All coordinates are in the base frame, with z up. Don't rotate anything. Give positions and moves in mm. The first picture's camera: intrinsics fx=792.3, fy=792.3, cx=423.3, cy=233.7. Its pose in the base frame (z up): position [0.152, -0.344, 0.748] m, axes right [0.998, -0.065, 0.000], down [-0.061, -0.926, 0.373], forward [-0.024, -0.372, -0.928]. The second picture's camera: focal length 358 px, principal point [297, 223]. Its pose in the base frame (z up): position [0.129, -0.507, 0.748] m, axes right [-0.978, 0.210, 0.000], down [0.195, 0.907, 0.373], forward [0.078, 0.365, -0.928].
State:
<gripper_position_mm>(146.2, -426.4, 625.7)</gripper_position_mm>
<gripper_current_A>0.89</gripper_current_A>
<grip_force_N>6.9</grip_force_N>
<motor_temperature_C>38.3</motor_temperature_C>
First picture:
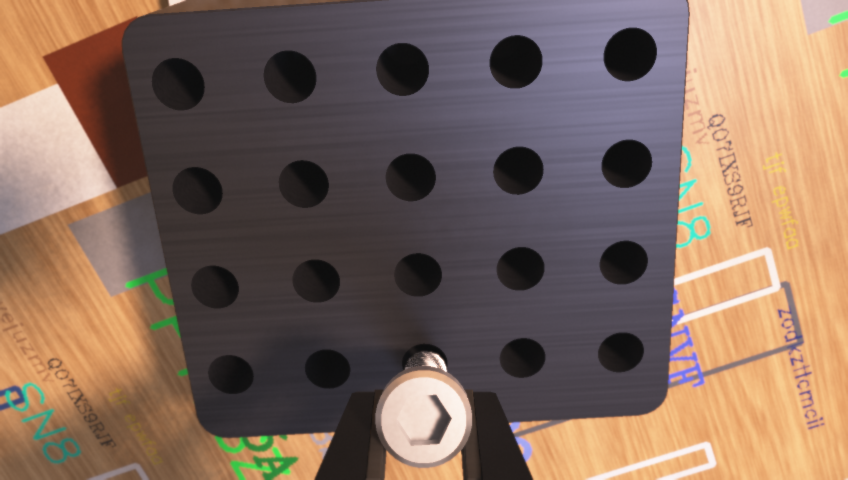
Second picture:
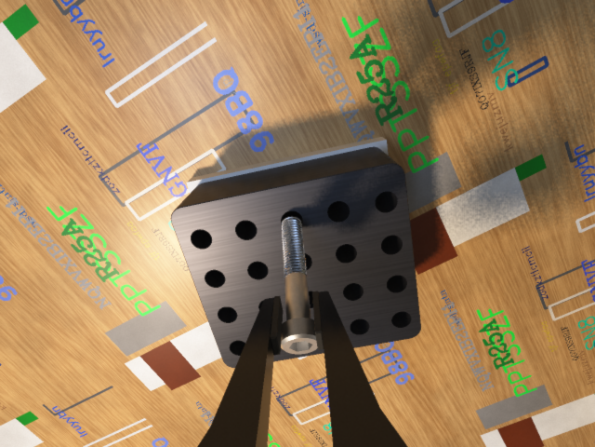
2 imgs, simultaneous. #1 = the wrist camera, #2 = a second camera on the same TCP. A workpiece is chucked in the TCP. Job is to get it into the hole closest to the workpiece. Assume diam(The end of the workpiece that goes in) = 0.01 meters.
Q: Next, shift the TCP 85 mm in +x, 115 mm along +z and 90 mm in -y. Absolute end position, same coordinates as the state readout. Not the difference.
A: (231.2, -516.4, 740.7)
